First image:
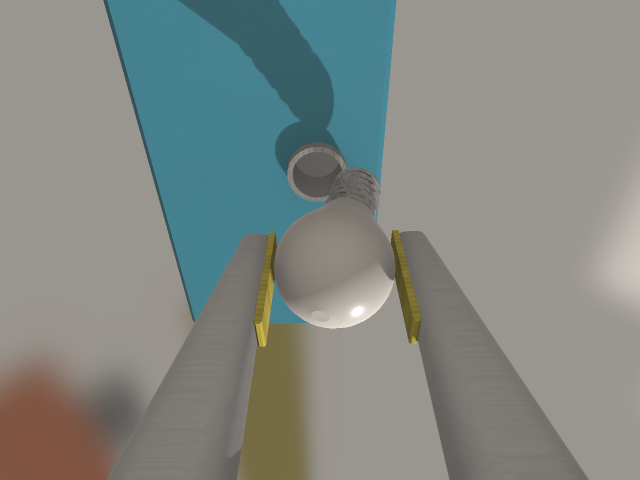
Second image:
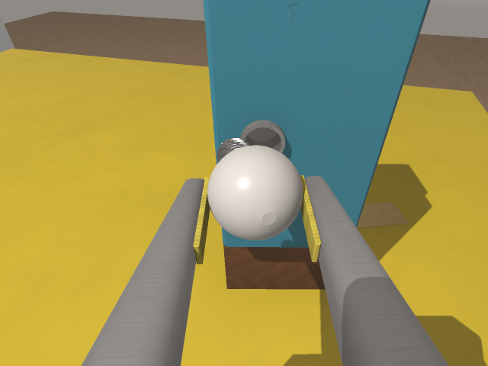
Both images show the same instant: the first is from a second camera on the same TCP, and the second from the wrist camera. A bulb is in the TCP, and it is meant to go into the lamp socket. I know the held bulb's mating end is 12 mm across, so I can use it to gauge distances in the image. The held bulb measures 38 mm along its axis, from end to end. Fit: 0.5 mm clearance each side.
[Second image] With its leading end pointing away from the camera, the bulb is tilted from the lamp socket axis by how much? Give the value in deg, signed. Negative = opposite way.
11
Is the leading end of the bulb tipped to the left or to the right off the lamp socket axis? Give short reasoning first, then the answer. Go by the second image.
Leading end at x=233, y=153
30 mm back along its center line: x=258, y=199
If it were straight, that would be at x=228, y=219
The difference has a component of 29.9 px to the right
At about 4.0 px/mm, that's 29.9 / 4.0 = 7.5 mm
Its back end leans asin(7.5 / 30) = 14° that way, so its leading end points to the left
Final answer: left
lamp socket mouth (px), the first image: x=317, y=175
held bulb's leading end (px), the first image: x=357, y=186
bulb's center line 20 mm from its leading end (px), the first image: x=340, y=244
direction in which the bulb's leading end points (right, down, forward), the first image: [0.22, -0.71, 0.67]
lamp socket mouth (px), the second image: x=262, y=144
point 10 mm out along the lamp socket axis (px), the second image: x=263, y=160
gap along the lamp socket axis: 6.1 mm
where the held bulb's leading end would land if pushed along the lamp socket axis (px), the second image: x=234, y=144
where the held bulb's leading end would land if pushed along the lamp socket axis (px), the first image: x=355, y=175
